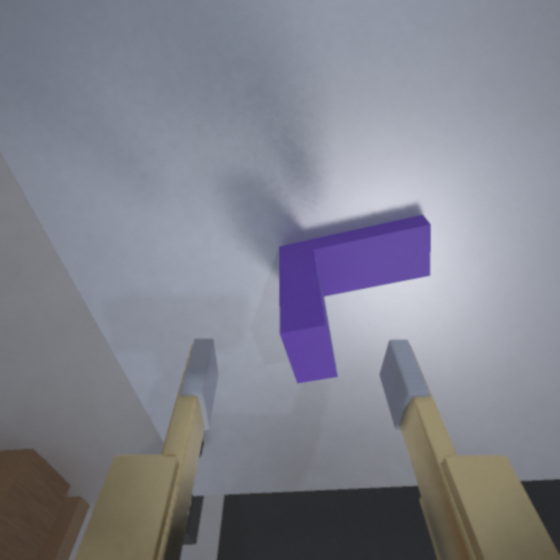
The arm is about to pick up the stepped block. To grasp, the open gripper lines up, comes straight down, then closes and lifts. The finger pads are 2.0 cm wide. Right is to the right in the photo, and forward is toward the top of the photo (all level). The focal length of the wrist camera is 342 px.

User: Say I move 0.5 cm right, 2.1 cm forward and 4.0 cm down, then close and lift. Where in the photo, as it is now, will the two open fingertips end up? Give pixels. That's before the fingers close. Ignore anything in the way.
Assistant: (234, 261) and (380, 262)

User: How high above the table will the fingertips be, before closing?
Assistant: 3.8 cm

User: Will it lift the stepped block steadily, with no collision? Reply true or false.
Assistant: false

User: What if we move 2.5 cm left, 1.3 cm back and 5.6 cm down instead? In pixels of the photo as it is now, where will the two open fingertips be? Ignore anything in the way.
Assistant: (188, 295) and (310, 296)

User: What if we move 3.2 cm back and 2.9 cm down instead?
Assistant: (230, 355) and (359, 356)
